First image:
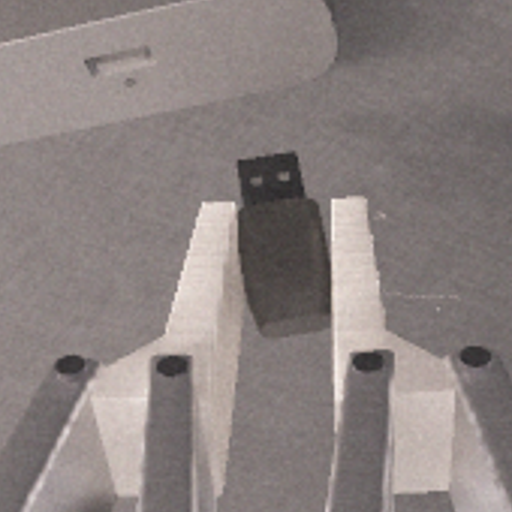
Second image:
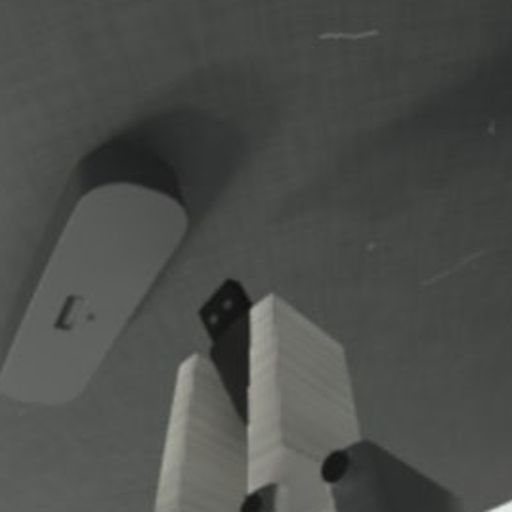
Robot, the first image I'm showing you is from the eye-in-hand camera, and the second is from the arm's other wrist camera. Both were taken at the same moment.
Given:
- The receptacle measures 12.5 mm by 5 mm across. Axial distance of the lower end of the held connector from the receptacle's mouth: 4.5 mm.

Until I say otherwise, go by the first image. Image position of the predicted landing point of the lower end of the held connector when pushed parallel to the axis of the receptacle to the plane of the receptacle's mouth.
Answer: [265, 144]

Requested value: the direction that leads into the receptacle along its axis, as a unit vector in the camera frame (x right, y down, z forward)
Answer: [-0.06, -0.69, 0.73]

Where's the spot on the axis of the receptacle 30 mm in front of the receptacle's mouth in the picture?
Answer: [108, 188]

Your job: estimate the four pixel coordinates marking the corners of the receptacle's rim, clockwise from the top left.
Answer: [83, 59], [147, 45], [156, 64], [93, 78]

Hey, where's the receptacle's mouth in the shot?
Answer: [119, 62]

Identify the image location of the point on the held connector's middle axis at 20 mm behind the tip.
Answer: [282, 248]

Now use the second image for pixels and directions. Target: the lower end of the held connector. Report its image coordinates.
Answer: [218, 296]

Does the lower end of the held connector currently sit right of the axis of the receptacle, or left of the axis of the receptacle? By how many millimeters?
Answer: 36 mm right

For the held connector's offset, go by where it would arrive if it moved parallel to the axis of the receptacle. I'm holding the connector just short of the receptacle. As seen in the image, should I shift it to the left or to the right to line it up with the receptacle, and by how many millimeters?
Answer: To the left, 36 mm

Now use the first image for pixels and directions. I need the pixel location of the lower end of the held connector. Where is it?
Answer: [266, 161]

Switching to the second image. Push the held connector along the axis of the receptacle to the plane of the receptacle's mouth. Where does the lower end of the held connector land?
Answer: [214, 282]

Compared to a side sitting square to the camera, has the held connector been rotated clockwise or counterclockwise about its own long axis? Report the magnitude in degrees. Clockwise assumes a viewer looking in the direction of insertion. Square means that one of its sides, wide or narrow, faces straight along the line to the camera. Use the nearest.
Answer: 31° counterclockwise

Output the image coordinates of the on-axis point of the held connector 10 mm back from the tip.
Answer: [234, 327]

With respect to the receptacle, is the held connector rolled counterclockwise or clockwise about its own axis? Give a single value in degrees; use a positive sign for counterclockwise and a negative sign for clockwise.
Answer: -9

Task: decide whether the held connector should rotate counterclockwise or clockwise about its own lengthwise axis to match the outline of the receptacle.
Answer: Counterclockwise

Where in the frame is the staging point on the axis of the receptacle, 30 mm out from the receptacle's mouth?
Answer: [80, 422]

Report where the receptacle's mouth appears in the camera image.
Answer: [70, 313]

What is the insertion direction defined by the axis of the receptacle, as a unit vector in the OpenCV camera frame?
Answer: [-0.26, -0.77, 0.59]

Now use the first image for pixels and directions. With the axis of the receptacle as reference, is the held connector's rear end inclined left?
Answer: No

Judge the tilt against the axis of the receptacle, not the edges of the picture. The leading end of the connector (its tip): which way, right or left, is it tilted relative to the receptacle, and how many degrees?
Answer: Left, 6°

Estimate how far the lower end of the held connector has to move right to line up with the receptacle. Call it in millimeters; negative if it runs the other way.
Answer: -28

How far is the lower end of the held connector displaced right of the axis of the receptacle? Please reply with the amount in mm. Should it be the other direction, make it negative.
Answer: 28
